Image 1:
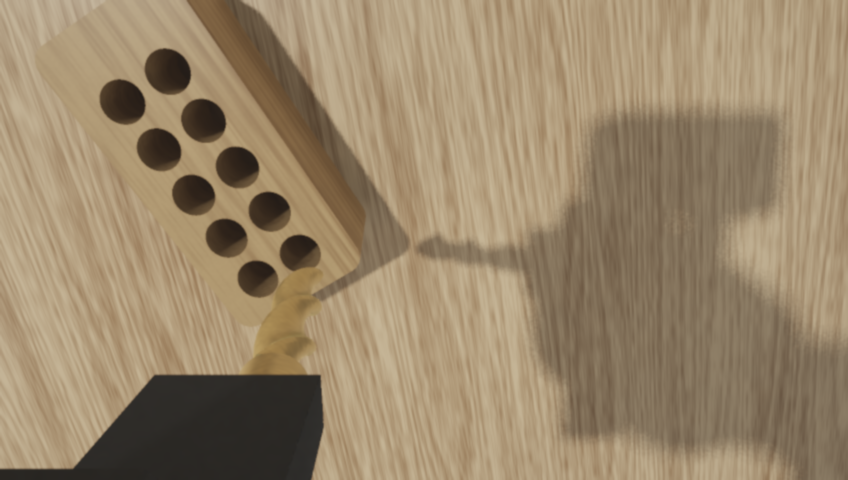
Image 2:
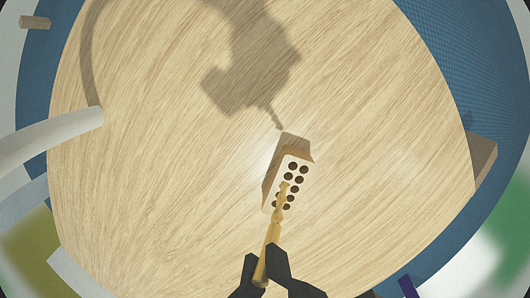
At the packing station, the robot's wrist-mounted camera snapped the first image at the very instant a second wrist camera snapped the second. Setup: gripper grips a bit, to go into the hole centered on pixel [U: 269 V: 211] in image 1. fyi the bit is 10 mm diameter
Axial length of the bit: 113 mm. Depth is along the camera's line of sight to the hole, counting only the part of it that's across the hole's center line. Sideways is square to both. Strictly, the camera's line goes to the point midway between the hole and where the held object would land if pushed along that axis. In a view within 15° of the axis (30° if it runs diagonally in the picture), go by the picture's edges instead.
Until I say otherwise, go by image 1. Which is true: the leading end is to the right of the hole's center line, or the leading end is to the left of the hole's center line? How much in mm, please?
15.1 mm right

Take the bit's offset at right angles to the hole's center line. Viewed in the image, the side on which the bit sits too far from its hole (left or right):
Right

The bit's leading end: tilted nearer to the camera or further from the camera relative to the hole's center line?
further

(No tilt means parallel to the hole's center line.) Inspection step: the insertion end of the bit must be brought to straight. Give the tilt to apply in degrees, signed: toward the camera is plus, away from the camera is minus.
11°
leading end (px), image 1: (303, 282)
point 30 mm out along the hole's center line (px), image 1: (247, 248)
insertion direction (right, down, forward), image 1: [-0.04, -0.35, 0.94]
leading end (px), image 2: (285, 183)
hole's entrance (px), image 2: (288, 176)
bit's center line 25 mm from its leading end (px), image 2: (282, 197)
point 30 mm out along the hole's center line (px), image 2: (290, 188)
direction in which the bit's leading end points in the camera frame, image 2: [0.22, -0.37, 0.90]
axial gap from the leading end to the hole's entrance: 43.0 mm
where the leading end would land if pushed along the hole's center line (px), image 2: (283, 166)
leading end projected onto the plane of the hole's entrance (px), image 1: (323, 223)
